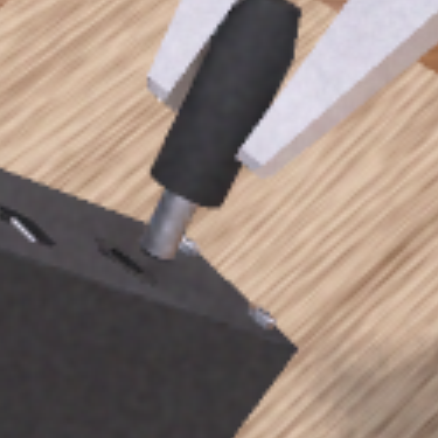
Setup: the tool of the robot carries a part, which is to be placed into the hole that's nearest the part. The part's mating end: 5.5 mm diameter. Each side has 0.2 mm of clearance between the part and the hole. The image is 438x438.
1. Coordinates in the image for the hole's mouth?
(126, 261)
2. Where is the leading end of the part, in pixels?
(153, 254)
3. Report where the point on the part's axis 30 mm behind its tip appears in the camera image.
(242, 71)
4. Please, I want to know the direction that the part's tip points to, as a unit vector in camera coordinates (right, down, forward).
[-0.43, 0.89, 0.14]
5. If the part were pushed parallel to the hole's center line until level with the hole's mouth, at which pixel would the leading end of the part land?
(140, 272)
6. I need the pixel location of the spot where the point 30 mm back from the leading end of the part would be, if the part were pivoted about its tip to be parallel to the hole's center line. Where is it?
(275, 87)
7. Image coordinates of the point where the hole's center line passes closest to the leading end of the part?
(139, 244)
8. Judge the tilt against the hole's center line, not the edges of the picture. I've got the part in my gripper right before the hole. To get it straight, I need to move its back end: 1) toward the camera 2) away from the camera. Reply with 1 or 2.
2
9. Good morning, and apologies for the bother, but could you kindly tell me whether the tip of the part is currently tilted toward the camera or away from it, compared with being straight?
Away
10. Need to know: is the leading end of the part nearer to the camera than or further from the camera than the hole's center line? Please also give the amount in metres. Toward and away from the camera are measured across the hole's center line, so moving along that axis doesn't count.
Can't tell exactly from this view: probably between 0.0040 m nearer and 0.0070 m further. A closer look or another angle would help.
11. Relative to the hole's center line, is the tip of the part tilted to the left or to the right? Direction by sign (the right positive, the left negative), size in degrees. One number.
9.9
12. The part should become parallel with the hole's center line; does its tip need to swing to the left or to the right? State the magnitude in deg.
left, 9.9 degrees
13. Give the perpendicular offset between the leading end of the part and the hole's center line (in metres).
0.0026 m
